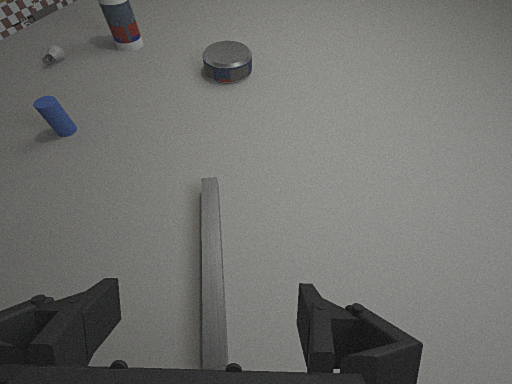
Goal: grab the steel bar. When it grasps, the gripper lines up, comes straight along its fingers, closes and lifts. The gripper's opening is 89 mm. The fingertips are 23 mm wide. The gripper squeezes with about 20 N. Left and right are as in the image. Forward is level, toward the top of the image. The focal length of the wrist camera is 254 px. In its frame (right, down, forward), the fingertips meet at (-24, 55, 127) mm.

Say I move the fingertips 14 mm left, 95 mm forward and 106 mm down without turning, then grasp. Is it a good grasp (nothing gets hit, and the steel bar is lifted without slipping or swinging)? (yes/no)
yes
